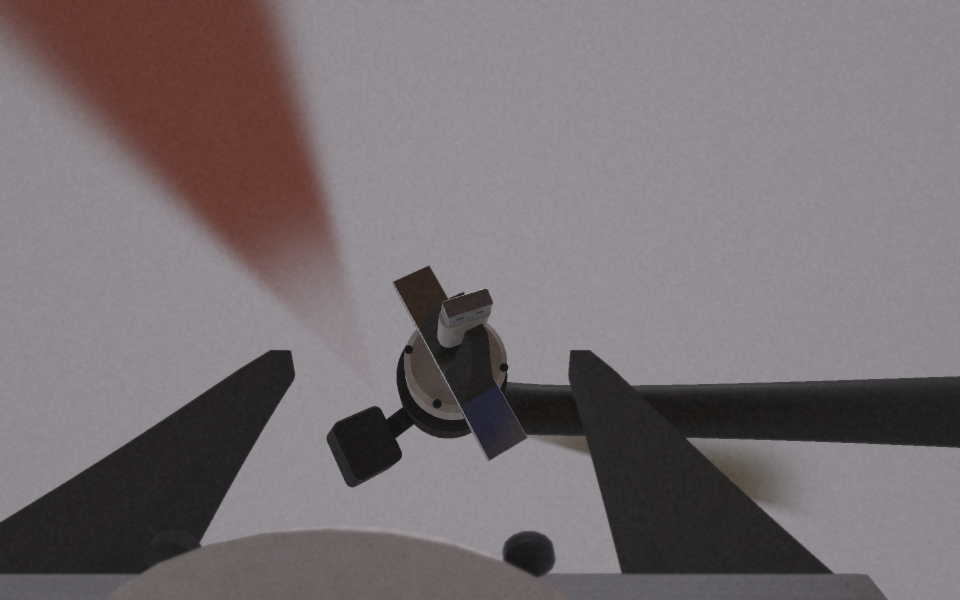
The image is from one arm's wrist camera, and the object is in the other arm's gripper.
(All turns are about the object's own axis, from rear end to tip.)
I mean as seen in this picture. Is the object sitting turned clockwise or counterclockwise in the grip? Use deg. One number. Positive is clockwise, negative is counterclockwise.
9
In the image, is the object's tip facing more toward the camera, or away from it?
toward
